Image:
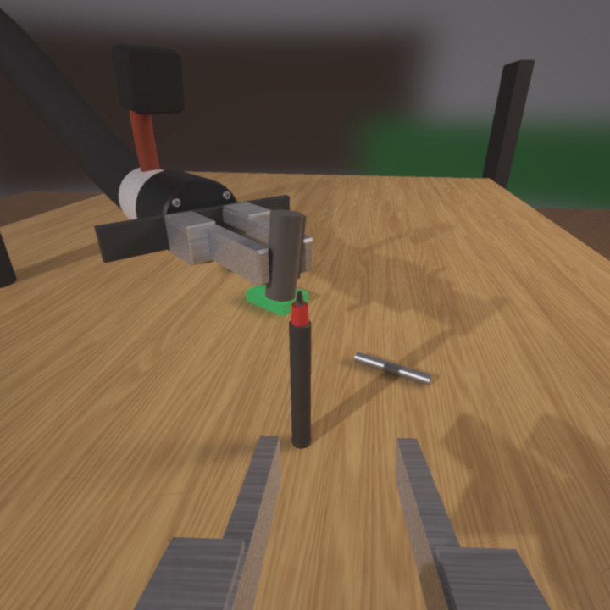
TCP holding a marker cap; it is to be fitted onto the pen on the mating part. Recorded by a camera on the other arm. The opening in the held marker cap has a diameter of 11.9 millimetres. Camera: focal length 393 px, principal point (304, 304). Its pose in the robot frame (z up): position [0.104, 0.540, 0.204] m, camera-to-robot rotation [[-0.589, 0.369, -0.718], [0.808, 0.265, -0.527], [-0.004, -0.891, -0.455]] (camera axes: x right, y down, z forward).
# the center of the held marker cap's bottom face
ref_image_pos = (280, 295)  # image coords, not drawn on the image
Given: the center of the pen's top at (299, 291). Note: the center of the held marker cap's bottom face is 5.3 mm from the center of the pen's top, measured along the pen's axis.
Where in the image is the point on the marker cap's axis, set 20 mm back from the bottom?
(283, 257)

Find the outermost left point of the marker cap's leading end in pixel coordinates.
(264, 294)

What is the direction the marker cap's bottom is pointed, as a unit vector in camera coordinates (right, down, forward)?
[-0.10, 0.91, 0.39]

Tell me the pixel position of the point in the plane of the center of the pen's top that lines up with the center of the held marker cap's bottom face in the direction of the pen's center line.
(280, 305)

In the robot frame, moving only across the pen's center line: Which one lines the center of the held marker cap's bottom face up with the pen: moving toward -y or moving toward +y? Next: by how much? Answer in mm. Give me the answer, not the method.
1.6 mm -y

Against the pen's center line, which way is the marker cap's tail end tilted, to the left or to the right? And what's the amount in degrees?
6.0 degrees right

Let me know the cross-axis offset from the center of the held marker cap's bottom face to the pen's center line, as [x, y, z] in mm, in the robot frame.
[-18.5, -1.6, 0.0]

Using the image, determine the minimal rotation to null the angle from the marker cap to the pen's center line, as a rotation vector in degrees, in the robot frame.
[2, 7, 0]

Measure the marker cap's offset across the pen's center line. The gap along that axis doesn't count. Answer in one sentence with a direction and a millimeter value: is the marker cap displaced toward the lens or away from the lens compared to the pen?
It is displaced 15.5 mm toward the lens.

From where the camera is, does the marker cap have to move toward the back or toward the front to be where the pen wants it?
back

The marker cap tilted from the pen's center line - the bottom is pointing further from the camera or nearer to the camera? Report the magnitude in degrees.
3.6 degrees nearer

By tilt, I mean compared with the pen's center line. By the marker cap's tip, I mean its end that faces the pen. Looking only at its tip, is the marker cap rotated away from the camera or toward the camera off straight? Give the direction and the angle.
Toward the camera, 3.6°

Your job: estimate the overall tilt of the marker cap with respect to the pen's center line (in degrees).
7.0
